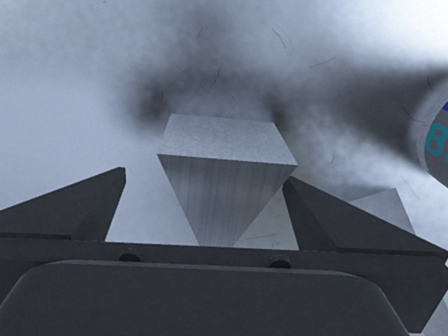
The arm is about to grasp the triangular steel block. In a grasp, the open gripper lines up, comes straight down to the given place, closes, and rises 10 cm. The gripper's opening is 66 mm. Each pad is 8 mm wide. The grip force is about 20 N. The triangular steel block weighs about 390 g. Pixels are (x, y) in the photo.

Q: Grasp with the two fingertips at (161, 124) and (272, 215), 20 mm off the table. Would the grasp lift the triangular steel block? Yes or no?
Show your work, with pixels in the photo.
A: Way in: clear.
The fingers overlap it by 16 mm from their tips.
Width at the pads: 47 mm
Once gripped, the pads press on it about 5° from head-on.
Weight: about 390 g
Center of mass: (219, 173), 8 mm horizontally from the middle of where it's gripped
The pads can hold that.
Answer: Yes
